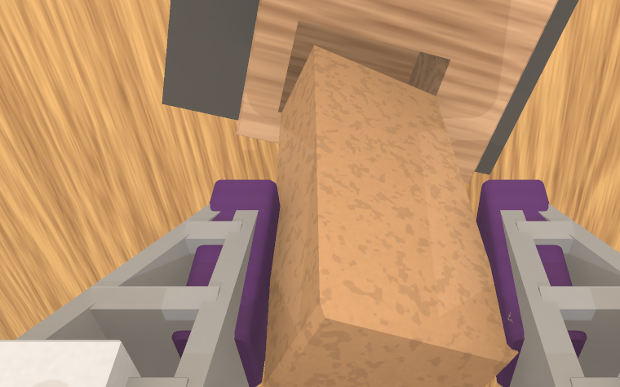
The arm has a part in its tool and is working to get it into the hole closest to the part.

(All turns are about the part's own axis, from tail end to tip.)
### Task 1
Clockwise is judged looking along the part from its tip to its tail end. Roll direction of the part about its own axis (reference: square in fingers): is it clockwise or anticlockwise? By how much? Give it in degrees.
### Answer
Anticlockwise, 28 degrees
